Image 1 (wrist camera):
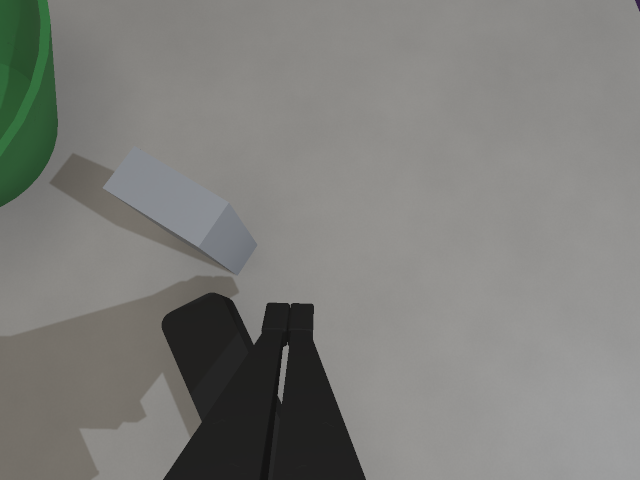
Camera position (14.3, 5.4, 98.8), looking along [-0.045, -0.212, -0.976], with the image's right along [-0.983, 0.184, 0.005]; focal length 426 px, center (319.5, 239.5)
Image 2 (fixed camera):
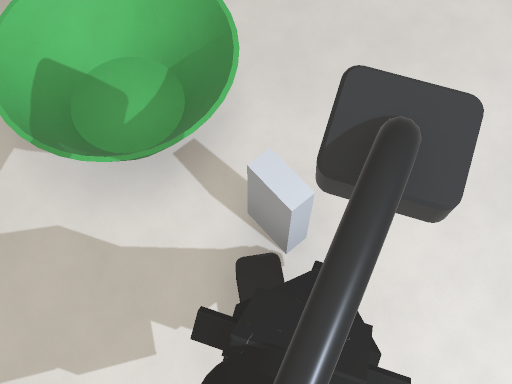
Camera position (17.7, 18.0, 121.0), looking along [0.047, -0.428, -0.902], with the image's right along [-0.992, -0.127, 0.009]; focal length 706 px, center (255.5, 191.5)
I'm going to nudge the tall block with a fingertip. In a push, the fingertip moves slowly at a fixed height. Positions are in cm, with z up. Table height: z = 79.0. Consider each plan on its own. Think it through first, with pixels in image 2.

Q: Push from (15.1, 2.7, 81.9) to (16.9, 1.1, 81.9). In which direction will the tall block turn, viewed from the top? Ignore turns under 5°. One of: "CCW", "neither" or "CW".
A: Center of mass: (278, 203)
Path: (326, 250) to (299, 222)
Looking along the push, its line passes 0.3 cm right of the center of mass.
That leaves almost no lever to turn it.
Answer: neither

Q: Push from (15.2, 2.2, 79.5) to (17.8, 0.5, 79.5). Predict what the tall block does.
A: Center of mass: (278, 203)
Path: (322, 257) to (283, 227)
The line of the push goes through the center of mass.
That leaves almost no lever to turn it.
Answer: It slides along with almost no turn.
